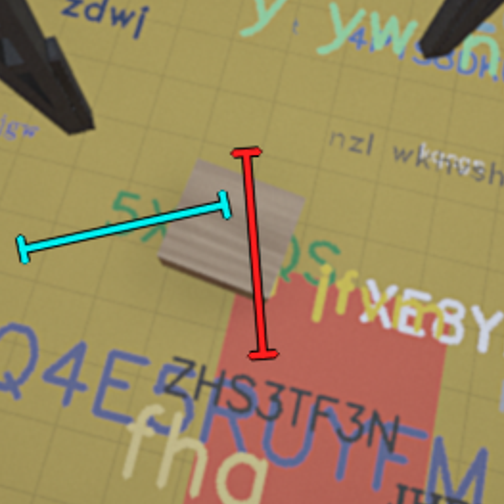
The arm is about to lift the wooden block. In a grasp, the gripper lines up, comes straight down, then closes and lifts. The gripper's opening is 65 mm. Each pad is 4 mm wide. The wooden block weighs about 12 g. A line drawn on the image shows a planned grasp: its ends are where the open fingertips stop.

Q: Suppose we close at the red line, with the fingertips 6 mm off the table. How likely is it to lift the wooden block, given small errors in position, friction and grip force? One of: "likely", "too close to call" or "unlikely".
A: likely
